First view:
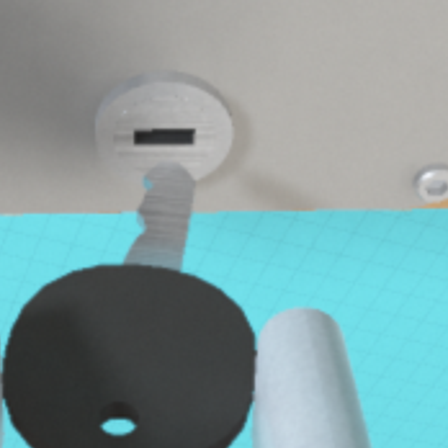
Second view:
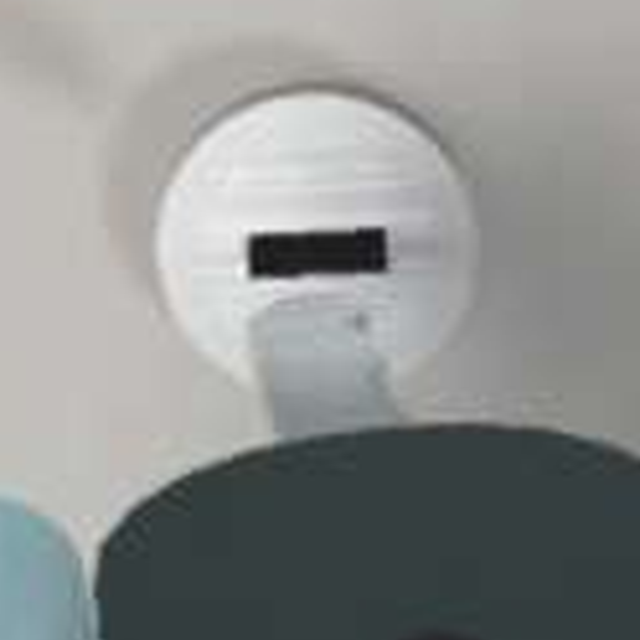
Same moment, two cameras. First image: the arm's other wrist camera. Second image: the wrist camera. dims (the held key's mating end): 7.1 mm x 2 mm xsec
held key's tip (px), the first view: (170, 167)
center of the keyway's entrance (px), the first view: (164, 137)
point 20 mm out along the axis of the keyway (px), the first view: (172, 249)
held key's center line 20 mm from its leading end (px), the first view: (146, 286)
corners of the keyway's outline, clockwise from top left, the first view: (134, 129), (195, 128), (194, 144), (133, 145)
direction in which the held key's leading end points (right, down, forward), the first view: [0.12, -0.70, 0.70]
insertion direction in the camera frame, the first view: [-0.06, -0.70, 0.71]
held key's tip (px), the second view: (305, 309)
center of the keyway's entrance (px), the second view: (317, 253)
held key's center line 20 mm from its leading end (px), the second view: (364, 477)
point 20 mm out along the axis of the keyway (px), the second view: (300, 420)
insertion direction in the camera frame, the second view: [0.05, -0.61, 0.79]
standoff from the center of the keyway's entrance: 6 mm
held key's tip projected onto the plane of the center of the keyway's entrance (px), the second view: (310, 261)
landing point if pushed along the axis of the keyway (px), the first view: (167, 134)

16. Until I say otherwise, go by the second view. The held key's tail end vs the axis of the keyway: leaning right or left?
right

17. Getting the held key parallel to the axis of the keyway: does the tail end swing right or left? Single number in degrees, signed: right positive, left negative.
-10

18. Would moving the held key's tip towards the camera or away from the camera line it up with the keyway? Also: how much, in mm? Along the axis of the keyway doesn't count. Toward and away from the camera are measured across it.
0 mm

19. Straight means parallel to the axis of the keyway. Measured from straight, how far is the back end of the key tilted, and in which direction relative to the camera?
3°, toward the camera

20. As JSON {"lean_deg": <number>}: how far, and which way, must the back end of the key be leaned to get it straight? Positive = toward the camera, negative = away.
{"lean_deg": -3}
